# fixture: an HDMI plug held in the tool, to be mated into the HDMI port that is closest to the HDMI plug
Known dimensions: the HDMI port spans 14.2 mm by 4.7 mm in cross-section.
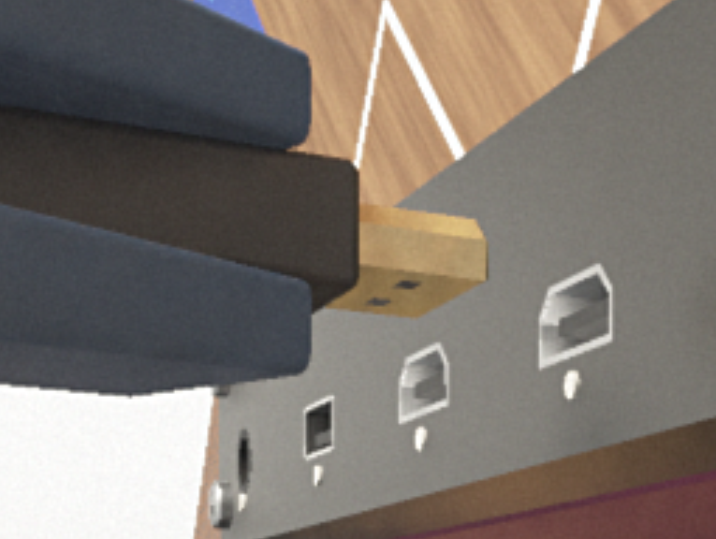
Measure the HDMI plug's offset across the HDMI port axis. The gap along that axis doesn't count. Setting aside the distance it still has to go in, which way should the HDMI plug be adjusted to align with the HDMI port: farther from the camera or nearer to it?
Farther

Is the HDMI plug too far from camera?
No

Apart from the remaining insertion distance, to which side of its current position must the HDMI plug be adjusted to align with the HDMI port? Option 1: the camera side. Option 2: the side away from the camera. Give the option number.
2

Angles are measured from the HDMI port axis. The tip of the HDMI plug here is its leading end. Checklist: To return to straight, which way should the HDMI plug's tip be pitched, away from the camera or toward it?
The tip should be pitched 2° toward the camera.

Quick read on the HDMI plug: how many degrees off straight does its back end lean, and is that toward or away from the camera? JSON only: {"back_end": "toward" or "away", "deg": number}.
{"back_end": "toward", "deg": 2}

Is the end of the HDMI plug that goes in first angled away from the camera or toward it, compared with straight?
away

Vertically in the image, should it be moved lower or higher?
Lower
